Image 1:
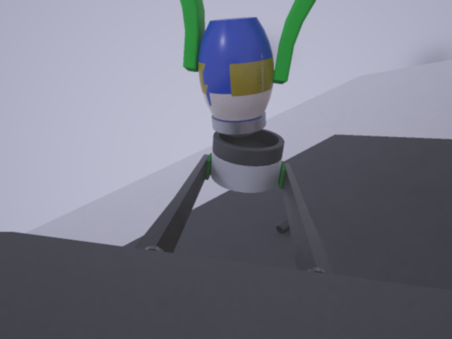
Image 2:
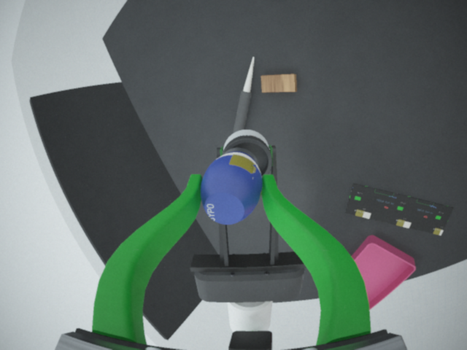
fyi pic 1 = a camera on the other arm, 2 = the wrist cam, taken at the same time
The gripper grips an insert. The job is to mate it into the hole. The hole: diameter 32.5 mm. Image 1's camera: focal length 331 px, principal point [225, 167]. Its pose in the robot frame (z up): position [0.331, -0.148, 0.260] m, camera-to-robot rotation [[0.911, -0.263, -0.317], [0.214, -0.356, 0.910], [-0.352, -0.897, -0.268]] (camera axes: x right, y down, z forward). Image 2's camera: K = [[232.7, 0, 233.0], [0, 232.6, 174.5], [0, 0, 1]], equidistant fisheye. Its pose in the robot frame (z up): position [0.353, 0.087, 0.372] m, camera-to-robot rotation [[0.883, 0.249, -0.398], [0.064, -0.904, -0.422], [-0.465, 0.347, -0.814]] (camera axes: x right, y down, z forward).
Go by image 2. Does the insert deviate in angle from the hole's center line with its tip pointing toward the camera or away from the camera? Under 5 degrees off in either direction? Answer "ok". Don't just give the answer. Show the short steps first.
Tip at [239, 163]
50 mm back along its center line: [226, 202]
If it were straight, that would be at [239, 200]
The difference has a component of 2.7 px away from the camera
At about 1.5 px/mm, that's 2.7 / 1.5 = 1.8 mm
Its rear end leans asin(1.8 / 50) = 2° that way, so its tip points toward the camera
=> ok
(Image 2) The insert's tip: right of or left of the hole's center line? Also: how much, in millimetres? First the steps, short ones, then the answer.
Tip at [239, 163], hole at [246, 163]
Gap along the axis ≈ 1.2 mm
Pushed straight in, it lands at [239, 162]
Its miss has a component of 6.9 px left
Scale that way ≈ 1.34 px/mm
Offset = 6.9 / 1.34 = 5.1 mm
=> 5.1 mm left
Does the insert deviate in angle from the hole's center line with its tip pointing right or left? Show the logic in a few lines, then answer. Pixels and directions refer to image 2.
Tip at [239, 163]
50 mm back along its center line: [226, 202]
If it were straight, that would be at [239, 200]
The difference has a component of 12.8 px left
At about 1.8 px/mm, that's 12.8 / 1.8 = 7.1 mm
Its rear end leans asin(7.1 / 50) = 8° that way, so its tip points right
=> right
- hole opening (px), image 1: [248, 136]
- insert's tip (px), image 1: [239, 133]
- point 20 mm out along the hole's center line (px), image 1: [252, 100]
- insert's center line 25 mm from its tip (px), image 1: [237, 86]
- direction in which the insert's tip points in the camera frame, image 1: [0.07, 0.90, 0.43]
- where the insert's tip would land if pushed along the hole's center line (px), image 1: [239, 135]
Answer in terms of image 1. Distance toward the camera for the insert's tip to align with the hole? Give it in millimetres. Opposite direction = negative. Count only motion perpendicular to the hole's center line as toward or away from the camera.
+0.8
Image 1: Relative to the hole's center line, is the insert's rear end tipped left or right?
left
